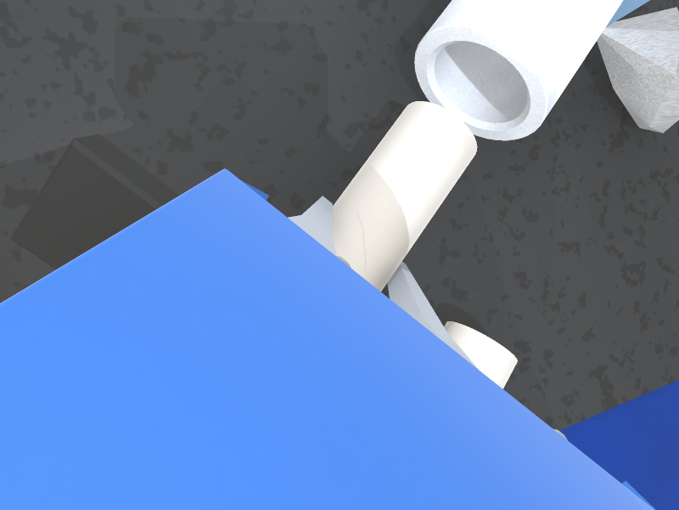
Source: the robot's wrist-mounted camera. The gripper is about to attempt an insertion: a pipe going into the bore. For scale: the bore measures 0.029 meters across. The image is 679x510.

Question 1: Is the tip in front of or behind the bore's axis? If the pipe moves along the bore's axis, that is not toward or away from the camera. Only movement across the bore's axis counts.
Behind

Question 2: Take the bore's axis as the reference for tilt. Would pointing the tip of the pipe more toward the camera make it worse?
Yes

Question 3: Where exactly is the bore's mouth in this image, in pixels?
[475, 89]

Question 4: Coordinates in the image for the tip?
[439, 132]

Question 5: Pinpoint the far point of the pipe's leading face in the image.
[428, 148]

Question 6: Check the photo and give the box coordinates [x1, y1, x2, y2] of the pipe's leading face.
[404, 101, 477, 160]

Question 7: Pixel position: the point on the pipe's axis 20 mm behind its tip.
[400, 186]

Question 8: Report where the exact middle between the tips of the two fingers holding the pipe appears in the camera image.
[359, 235]

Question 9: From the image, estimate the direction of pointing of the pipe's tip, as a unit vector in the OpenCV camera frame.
[0.58, -0.80, 0.17]

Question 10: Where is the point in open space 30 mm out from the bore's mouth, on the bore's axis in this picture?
[418, 169]

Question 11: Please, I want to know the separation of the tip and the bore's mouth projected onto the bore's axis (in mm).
14.9 mm

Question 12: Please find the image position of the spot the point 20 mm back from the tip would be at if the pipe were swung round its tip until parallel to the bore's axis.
[401, 185]

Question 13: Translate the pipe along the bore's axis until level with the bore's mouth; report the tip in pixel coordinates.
[466, 94]

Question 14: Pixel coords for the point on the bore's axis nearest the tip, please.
[447, 128]
